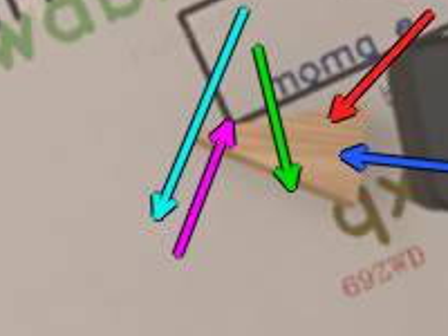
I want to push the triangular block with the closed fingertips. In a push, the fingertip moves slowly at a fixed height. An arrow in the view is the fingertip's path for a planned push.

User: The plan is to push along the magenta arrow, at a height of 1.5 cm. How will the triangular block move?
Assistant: It slides, and turns clockwise by about 35° (seen from above).

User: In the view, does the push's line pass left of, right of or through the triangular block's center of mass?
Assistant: Left of it

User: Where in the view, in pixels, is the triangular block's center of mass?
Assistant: (302, 150)

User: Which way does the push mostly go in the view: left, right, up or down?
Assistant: up

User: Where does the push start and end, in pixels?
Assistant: From (178, 253) to (228, 124)
